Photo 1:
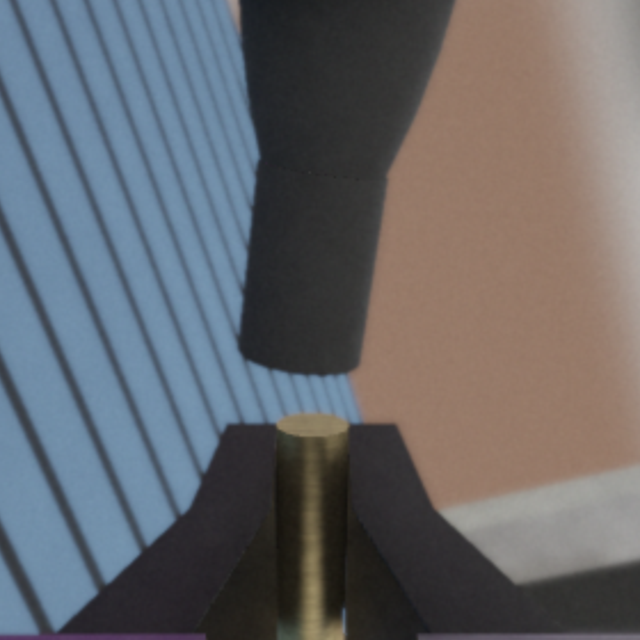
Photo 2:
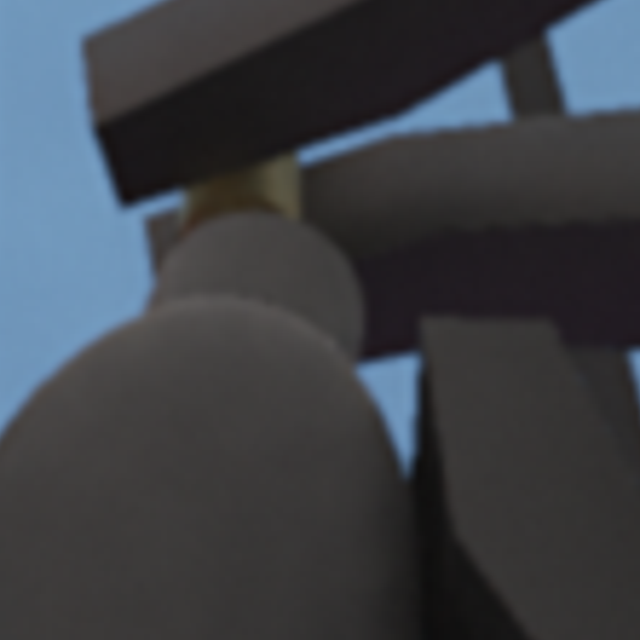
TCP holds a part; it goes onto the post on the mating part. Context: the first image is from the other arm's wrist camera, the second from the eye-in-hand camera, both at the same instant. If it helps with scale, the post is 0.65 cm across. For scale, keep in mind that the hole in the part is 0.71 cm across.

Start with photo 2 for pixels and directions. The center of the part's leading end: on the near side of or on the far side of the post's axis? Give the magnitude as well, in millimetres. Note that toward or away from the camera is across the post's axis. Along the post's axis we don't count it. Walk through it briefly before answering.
Photo 2: leading end at (256, 315), post at (237, 251)
Photo 1: leading end at (298, 358), post at (312, 424)
Let g be the gap along the axis, d the offset away from photo 2's camera, and s the offset to the right in photo 2
s ≈ 1.2 mm
In photo 2 it looks 3.1 mm out along the axis: 0.36 g + 0.93 d - 0.01 s = 3.1
In photo 1 it looks 5.7 mm out along the axis: 0.94 g + 0.12 d - 0.32 s = 5.7
Solving: g = 6.4 mm, d = 0.9 mm
Answer: far side, 0.9 mm
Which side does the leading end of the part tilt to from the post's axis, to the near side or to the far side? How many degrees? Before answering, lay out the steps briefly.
Leading end at (256, 315)
30 mm back along its center line: (200, 523)
If it were straight, that would be at (242, 599)
The difference has a component of 70.9 px to the near side
At about 22.16 px/mm, that's 70.9 / 22.16 = 3.2 mm
Its rear end leans asin(3.2 / 30) = 6° that way, so its leading end points to the far side
Answer: far side, 6°
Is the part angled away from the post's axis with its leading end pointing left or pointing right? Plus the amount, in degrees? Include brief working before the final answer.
Leading end at (256, 315)
30 mm back along its center line: (200, 523)
If it were straight, that would be at (242, 599)
The difference has a component of 46.5 px left
At about 25.03 px/mm, that's 46.5 / 25.03 = 1.9 mm
Its rear end leans asin(1.9 / 30) = 4° that way, so its leading end points right
Answer: right, 4°
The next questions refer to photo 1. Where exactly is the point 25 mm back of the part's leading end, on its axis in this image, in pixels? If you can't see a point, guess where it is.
(339, 46)
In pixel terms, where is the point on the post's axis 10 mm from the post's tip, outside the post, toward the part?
(313, 314)
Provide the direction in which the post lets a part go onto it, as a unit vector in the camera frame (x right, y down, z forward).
[-0.01, 0.91, 0.41]
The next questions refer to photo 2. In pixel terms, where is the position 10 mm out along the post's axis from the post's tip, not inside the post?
(232, 324)
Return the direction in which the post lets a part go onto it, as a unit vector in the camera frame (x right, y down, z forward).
[0.06, -0.46, 0.89]
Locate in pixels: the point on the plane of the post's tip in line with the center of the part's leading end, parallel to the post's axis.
(258, 269)
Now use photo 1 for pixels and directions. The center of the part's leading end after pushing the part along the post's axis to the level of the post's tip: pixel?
(298, 427)
